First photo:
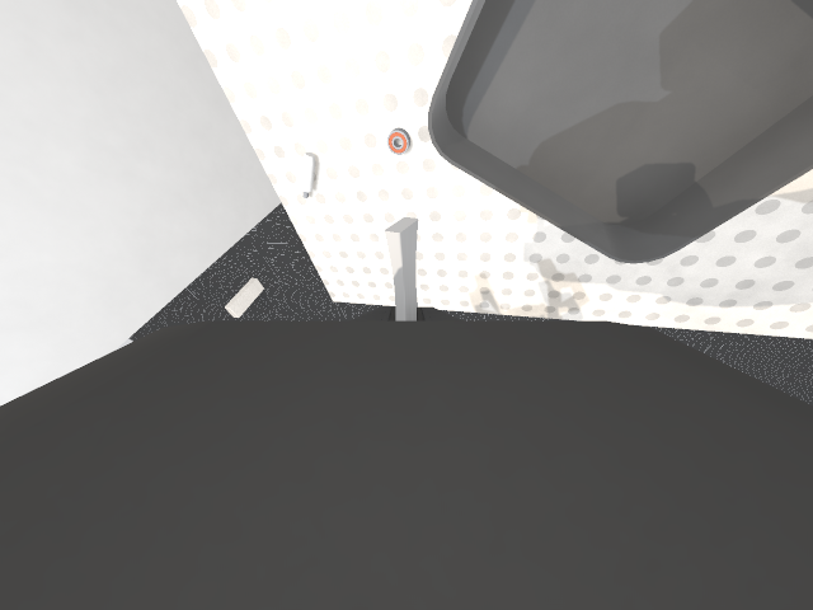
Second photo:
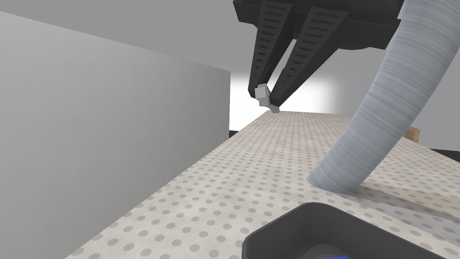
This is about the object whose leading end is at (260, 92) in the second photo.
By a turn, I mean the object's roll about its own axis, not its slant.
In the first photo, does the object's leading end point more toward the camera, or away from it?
Away
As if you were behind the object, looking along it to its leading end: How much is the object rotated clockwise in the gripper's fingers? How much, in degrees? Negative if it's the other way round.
27
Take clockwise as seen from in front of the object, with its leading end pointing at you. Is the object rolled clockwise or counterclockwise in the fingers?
Counterclockwise
